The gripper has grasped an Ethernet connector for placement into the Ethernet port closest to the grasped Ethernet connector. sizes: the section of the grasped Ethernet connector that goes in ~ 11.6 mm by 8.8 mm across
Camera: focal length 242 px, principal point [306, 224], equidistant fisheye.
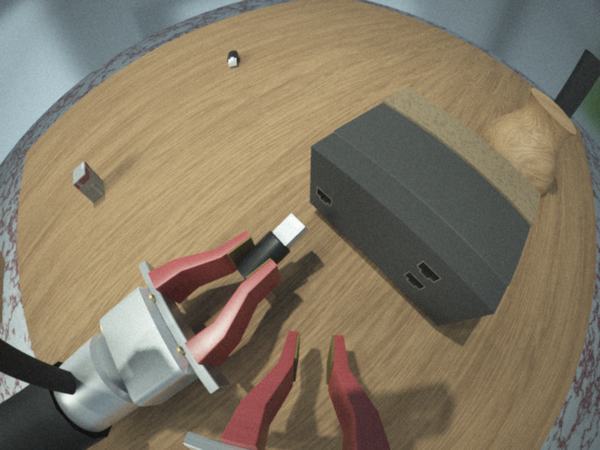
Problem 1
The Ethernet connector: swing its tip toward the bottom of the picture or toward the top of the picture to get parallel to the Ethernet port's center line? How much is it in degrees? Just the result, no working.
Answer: down, 5.9°

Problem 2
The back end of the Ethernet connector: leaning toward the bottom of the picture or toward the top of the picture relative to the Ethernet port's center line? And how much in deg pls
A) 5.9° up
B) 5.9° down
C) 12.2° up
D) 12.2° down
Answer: B
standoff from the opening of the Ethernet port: 24 mm

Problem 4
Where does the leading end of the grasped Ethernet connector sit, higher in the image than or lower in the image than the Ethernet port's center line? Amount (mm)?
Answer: lower, 3 mm

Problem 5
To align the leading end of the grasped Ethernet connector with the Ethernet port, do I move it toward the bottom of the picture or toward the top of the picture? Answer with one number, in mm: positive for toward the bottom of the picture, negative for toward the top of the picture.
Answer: -3
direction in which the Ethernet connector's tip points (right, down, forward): [0.71, -0.70, 0.06]
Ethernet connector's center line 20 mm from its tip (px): [274, 246]
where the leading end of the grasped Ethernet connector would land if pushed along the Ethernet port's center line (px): [330, 197]
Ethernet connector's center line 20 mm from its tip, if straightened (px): [272, 244]
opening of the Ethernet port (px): [324, 196]
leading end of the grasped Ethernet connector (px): [299, 221]

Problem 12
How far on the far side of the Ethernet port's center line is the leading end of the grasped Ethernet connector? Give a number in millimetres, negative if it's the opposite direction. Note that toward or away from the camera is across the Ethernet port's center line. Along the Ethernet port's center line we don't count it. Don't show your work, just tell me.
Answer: -7

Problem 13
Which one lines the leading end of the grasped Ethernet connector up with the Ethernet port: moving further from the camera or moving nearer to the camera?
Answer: further

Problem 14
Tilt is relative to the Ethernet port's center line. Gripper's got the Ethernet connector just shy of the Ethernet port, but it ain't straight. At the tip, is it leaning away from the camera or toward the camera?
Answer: Toward

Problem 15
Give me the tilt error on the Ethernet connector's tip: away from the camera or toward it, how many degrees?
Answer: Toward the camera, 13.9°
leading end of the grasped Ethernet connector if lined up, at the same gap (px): [294, 220]
